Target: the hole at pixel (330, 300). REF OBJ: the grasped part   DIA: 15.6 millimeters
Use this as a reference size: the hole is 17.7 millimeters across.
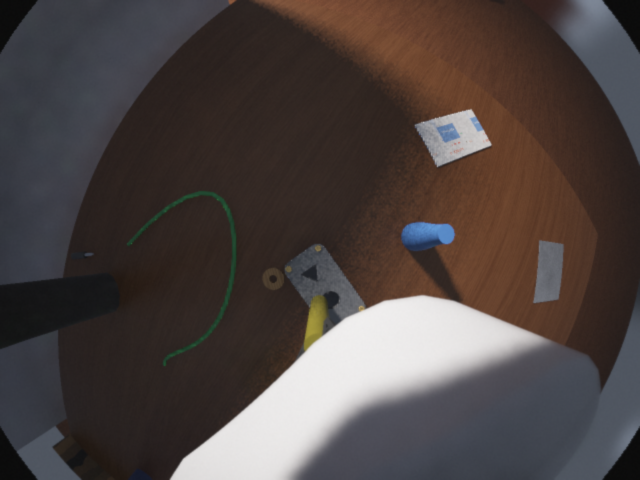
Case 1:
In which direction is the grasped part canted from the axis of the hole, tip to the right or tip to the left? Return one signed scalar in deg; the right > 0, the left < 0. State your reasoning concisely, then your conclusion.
Tip at [319, 303]
50 mm back along its center line: [318, 319]
If it were straight, that would be at [318, 319]
The difference has a component of 0.0 px to the right
At about 1.38 px/mm, that's 0.0 / 1.38 = 0.0 mm
Its tail end leans asin(0.0 / 50) = 0° that way
Final answer: 0

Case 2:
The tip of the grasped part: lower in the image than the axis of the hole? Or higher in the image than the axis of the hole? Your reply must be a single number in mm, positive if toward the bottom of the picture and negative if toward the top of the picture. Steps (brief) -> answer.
Tip at [319, 303], hole at [330, 300]
Gap along the axis ≈ 1.3 mm
Pushed straight in, it lands at [319, 302]
Its miss has a component of 2.5 px toward the bottom of the picture
Scale that way ≈ 1.02 px/mm
Offset = 2.5 / 1.02 = 2.5 mm
Final answer: 2.5
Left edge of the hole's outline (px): [321, 300]
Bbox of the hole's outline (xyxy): [321, 291, 340, 309]
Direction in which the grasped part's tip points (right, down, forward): [0.00, 0.02, 1.00]
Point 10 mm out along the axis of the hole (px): [331, 302]
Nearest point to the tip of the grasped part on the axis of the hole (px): [330, 300]
